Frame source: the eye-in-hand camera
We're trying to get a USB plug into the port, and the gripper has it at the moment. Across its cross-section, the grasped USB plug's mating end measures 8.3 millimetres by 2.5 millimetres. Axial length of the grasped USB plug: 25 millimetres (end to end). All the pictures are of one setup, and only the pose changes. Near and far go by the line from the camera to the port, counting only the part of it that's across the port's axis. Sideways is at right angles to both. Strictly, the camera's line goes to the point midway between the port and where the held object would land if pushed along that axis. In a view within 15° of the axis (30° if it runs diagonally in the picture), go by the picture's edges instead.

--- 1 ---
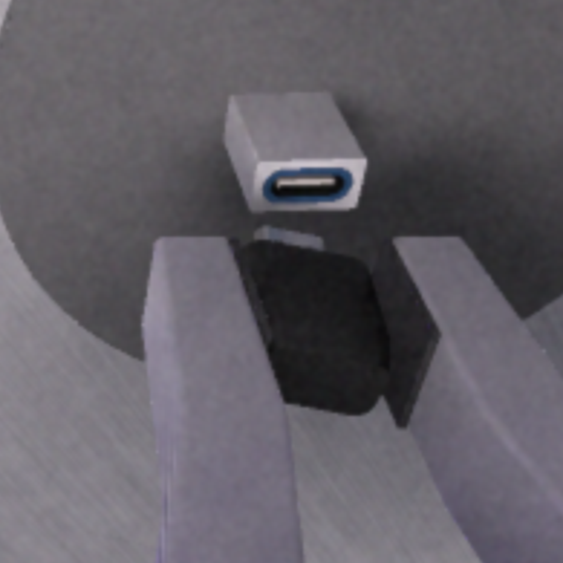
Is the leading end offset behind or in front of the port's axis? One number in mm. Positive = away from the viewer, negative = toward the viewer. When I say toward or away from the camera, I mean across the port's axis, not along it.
1.4

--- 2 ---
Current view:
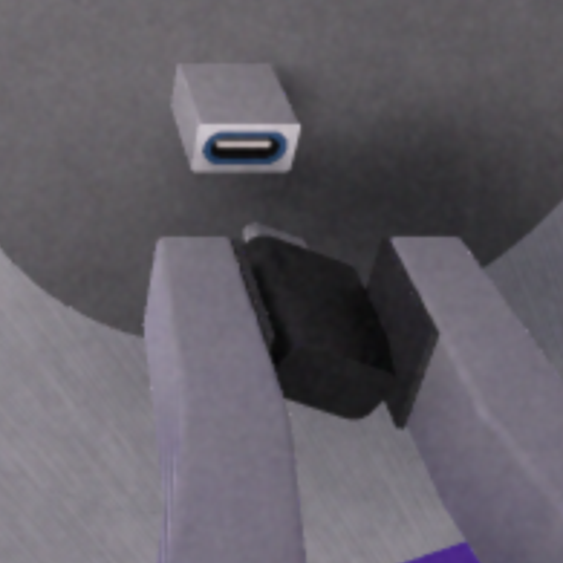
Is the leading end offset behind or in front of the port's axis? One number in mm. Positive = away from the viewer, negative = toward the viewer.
1.5
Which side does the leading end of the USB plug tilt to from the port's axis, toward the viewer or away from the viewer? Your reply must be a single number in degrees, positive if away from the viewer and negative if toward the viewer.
0

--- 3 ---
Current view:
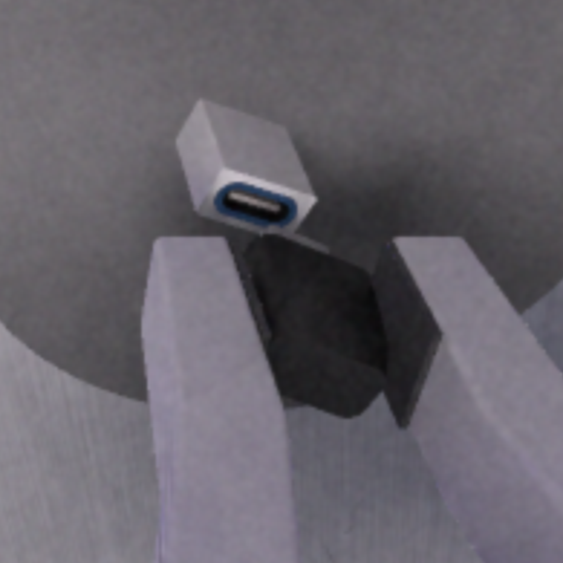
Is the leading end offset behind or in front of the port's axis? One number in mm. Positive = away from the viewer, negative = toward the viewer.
2.1
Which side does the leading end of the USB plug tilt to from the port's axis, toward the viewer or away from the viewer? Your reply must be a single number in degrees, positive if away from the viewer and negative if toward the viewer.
7

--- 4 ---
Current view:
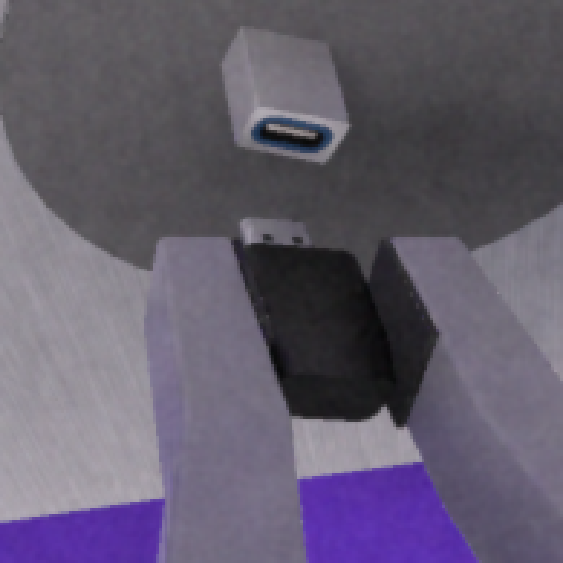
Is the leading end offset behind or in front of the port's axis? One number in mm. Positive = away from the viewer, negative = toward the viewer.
-5.8
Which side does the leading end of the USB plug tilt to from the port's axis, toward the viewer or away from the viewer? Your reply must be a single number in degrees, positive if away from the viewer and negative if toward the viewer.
0

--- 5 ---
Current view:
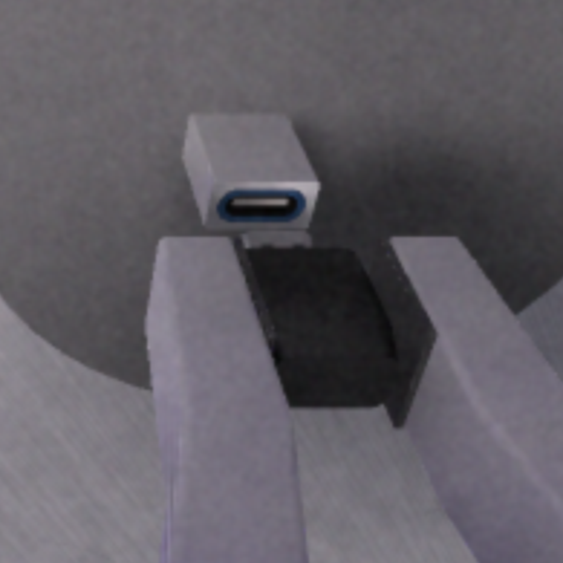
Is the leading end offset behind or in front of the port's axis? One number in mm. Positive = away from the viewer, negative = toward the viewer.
0.0
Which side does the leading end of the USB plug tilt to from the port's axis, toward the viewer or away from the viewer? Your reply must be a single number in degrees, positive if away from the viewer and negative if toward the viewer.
0
